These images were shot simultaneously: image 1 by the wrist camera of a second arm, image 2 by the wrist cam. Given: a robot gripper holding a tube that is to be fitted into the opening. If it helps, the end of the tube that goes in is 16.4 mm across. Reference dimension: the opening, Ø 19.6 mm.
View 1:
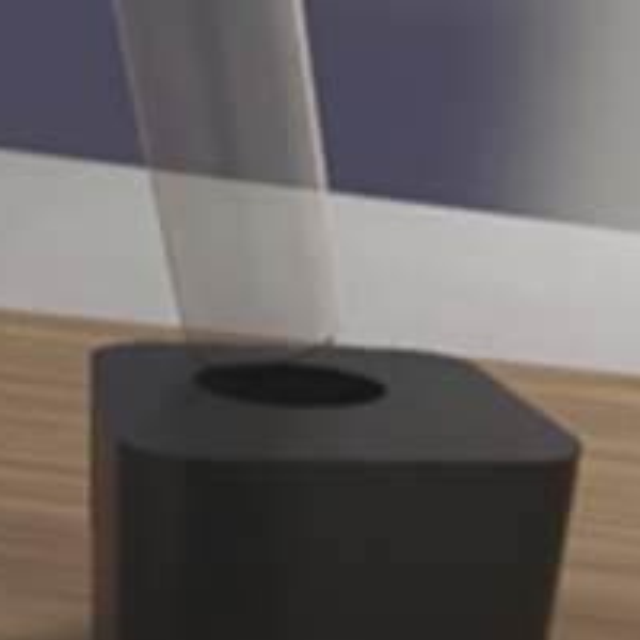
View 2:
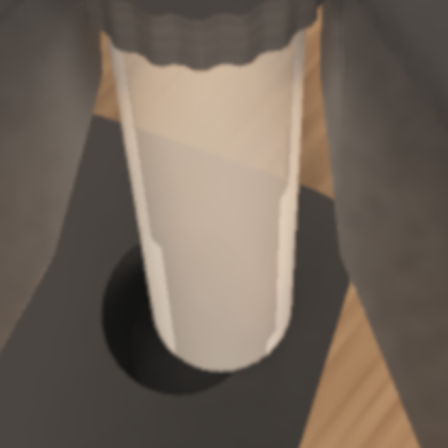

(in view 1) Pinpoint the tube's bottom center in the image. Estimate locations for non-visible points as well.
[265, 343]

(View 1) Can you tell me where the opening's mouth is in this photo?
[290, 383]

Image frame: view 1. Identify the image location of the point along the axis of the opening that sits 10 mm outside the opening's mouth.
[297, 279]

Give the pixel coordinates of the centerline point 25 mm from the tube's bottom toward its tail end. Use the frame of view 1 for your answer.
[219, 74]

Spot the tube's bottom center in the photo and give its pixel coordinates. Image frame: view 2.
[222, 305]

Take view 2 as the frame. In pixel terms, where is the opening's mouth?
[181, 309]

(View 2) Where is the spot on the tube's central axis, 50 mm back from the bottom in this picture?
[209, 65]

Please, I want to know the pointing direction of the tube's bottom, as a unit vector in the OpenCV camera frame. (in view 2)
[0.00, 0.66, 0.75]

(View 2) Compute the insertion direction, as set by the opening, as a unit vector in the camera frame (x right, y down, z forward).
[0.02, 0.45, 0.89]

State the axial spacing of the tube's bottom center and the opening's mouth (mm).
3 mm

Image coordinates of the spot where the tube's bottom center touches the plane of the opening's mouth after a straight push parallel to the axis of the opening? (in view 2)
[223, 308]

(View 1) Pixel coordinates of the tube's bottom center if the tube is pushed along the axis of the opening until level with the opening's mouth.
[264, 371]

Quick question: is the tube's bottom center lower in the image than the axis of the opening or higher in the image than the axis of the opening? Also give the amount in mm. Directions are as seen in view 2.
0 mm

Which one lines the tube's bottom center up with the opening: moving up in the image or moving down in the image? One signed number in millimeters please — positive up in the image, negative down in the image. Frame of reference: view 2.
0

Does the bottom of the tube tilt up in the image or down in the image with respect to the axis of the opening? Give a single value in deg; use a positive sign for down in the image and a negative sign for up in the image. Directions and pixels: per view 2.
15

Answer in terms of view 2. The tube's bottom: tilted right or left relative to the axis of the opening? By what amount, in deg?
left, 1 degree

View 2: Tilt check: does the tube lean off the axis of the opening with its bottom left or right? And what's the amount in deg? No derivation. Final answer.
left, 1 degree

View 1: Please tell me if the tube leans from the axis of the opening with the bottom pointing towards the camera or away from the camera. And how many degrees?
away, 7 degrees

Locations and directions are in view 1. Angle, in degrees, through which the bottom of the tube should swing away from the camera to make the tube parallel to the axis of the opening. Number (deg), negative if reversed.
-7
